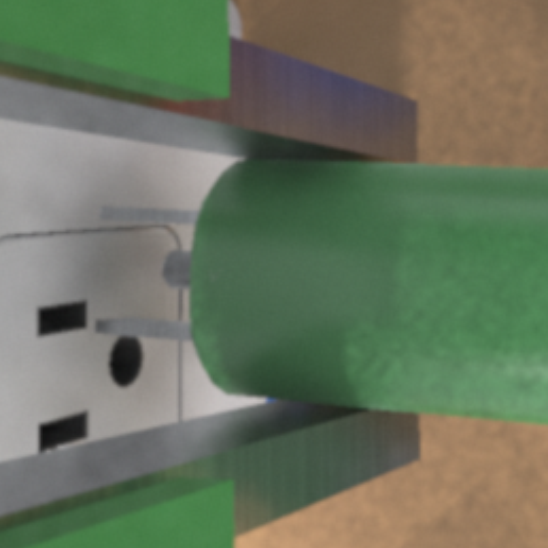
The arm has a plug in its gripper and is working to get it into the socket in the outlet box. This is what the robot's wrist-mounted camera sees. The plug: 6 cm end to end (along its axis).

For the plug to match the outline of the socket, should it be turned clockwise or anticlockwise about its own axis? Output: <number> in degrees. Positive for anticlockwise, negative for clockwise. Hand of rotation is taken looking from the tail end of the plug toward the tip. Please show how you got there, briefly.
Across its tip, its midline runs from (138, 329) to (143, 209)
Matched to the socket, that would run from (141, 328) to (141, 209)
So it's rolled about 4° clockwise
=> +4
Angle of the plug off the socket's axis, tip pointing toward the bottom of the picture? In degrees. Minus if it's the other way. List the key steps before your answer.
Tip at (141, 269)
30 mm back along its center line: (373, 283)
If it were straight, that would be at (373, 283)
The difference has a component of 0.0 px toward the bottom of the picture
At about 8.98 px/mm, that's 0.0 / 8.98 = 0.0 mm
Its tail end leans asin(0.0 / 30) = 0° that way
=> 0
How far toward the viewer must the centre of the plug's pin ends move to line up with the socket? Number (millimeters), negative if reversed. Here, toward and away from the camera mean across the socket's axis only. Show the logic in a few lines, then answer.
Tip at (141, 269), socket at (93, 367)
Gap along the axis ≈ 2.3 mm
Pushed straight in, it lands at (124, 268)
Its miss has a component of 20.6 px away from the viewer
Scale that way ≈ 5.51 px/mm
Offset = 20.6 / 5.51 = 3.7 mm
=> +3.7
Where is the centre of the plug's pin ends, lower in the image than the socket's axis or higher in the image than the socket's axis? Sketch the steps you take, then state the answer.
Tip at (141, 269), socket at (93, 367)
Gap along the axis ≈ 2.3 mm
Pushed straight in, it lands at (124, 268)
Its miss has a component of 101.7 px toward the top of the picture
Scale that way ≈ 8.57 px/mm
Offset = 101.7 / 8.57 = 11.9 mm
=> Higher
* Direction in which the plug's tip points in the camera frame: [-0.96, -0.06, 0.27]
